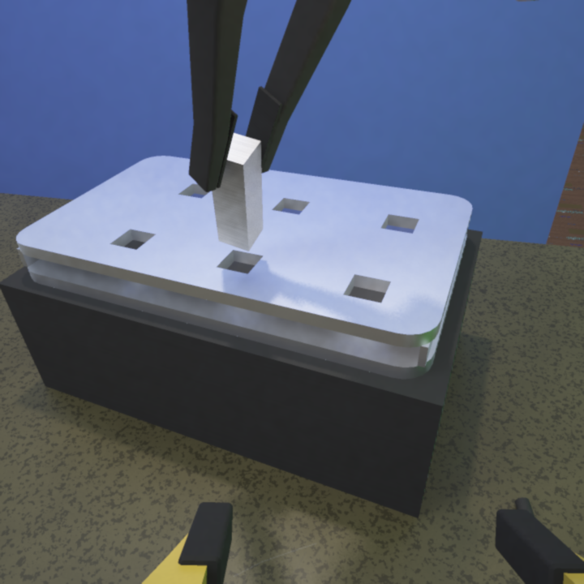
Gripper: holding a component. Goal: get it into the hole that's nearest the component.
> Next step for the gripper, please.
Swing the component's rear end 18° away from the viewer, pivoting on its tip. Shift the component 1.7 mm to the left and 1.0 mm away from the viewer. Then guide it straight in.
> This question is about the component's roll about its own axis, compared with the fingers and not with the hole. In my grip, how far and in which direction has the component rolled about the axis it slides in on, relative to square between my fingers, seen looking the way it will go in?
23° counterclockwise
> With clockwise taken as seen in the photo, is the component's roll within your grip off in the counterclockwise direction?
Yes
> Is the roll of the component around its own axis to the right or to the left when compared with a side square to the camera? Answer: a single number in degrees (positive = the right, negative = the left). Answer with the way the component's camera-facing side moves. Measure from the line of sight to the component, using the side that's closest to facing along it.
-30
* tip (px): [241, 234]
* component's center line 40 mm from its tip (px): [235, 162]
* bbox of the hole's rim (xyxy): [215, 249, 263, 274]
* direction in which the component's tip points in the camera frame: [-0.03, 0.59, 0.81]
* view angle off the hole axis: 58°
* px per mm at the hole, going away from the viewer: 1.2
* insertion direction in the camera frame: [0.03, 0.81, 0.59]
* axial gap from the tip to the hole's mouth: 14.3 mm
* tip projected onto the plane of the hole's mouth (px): [244, 262]
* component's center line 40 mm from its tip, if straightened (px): [232, 146]
